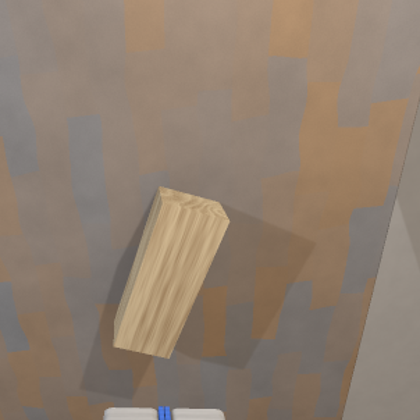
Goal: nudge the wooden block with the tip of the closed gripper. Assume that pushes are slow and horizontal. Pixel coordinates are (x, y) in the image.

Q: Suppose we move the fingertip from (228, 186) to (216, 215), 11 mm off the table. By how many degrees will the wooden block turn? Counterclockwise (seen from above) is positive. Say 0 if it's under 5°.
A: 0
